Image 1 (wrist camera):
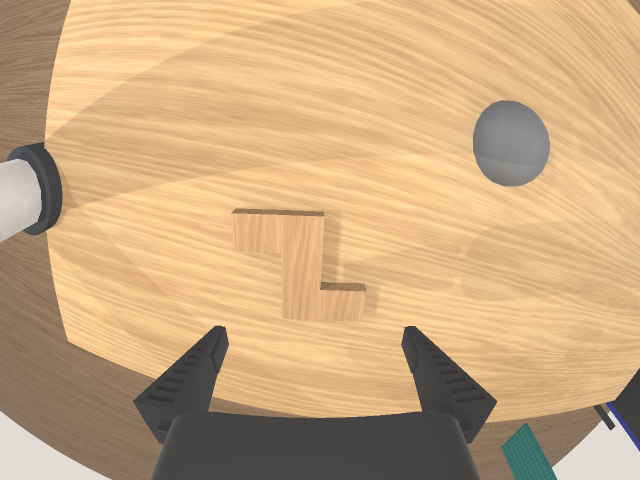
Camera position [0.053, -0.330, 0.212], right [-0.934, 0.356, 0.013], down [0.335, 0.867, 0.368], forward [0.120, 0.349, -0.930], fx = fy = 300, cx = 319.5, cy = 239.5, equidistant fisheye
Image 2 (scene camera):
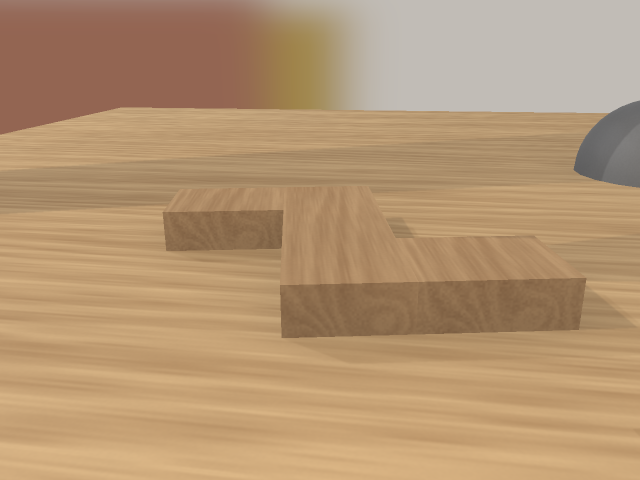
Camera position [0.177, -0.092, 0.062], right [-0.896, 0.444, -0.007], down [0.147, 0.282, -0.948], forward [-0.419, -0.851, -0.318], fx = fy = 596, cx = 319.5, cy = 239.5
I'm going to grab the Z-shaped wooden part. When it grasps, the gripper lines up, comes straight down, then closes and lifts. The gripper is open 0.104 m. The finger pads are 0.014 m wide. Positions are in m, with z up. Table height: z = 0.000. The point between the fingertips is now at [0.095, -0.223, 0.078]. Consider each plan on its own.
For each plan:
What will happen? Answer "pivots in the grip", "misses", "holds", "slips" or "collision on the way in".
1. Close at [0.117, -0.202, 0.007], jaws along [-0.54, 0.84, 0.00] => slips
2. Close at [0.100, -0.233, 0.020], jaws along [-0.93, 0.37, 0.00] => misses
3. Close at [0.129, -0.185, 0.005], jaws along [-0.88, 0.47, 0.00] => misses
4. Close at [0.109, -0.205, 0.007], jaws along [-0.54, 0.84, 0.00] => slips
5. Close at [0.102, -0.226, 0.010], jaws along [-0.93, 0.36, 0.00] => holds
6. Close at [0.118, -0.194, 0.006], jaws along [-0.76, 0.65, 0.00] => slips
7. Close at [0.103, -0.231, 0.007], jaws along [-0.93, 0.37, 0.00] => holds
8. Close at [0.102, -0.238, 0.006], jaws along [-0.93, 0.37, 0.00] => holds
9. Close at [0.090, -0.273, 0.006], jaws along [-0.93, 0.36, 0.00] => holds
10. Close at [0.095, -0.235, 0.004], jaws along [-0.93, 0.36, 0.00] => holds
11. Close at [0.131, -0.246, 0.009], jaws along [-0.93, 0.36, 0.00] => holds
